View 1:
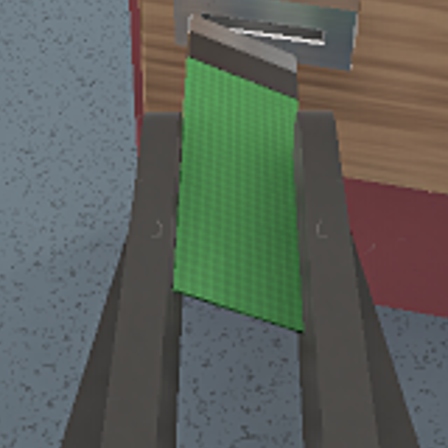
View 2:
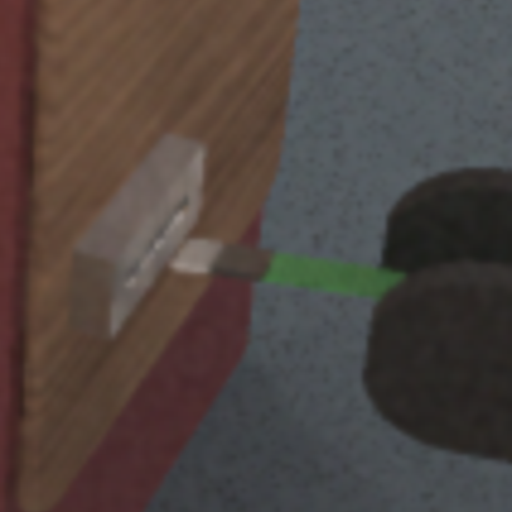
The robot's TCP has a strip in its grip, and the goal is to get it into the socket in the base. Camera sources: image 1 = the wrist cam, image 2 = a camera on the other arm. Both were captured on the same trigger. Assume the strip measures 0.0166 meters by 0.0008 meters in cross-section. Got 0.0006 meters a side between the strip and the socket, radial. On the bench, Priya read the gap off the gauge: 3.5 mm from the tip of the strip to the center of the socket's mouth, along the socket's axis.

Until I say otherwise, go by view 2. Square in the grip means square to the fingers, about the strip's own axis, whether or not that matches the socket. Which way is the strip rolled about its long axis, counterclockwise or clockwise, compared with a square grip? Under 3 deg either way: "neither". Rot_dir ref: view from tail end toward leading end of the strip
Clockwise

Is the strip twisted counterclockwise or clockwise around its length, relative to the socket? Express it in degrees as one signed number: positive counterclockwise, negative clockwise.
-25

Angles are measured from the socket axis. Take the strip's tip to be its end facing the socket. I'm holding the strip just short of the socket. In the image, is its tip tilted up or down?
Down

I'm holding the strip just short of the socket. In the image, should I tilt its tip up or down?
Up

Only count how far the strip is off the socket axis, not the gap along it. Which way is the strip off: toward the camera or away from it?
Toward the camera, 2.1 mm.

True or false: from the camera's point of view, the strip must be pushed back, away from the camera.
True

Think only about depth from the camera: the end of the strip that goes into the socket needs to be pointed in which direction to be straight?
Away from the camera

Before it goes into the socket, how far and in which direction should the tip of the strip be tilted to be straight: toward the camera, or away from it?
10° away from the camera
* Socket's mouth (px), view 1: (262,28)
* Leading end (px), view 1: (243,36)
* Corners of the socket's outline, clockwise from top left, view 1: (203,14), (323,32), (322,42), (203,25)
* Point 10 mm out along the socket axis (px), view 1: (248,70)
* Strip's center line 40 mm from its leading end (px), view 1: (243,244)
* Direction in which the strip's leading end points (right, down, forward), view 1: [0.01, -0.62, 0.78]
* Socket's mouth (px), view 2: (158,239)
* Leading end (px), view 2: (181,252)
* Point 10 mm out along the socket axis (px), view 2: (241,263)
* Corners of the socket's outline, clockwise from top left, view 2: (188,193), (187,207), (127,287), (128,273)
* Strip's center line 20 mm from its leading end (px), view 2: (359,279)
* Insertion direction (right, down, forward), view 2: [-0.92, -0.28, 0.26]
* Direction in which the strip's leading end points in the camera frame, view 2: [-0.98, -0.15, 0.10]
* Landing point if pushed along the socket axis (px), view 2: (152,244)
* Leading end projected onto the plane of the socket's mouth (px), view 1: (248,22)

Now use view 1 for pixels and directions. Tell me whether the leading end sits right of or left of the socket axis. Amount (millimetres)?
Left, 2.2 mm

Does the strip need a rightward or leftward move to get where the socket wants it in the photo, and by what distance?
Rightward, 2.2 mm

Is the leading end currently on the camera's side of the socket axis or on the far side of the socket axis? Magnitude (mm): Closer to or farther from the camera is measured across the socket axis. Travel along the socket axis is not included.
Camera's side, 0.1 mm
